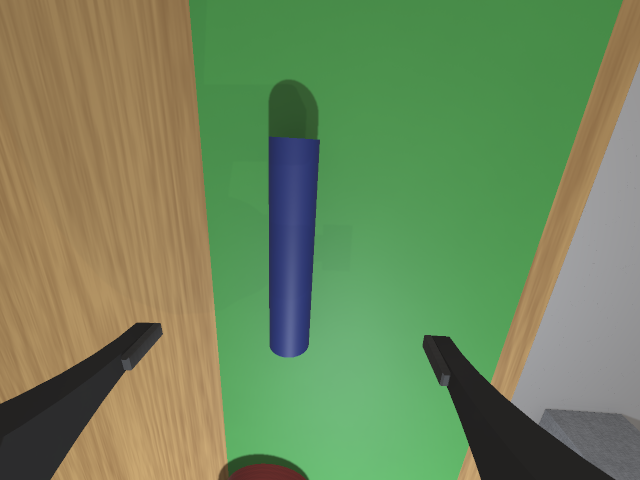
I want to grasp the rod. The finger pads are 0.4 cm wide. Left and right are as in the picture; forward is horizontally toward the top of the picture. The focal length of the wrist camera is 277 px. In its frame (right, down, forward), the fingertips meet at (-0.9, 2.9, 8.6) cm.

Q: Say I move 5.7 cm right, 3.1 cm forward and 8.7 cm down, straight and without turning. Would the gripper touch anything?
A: No.
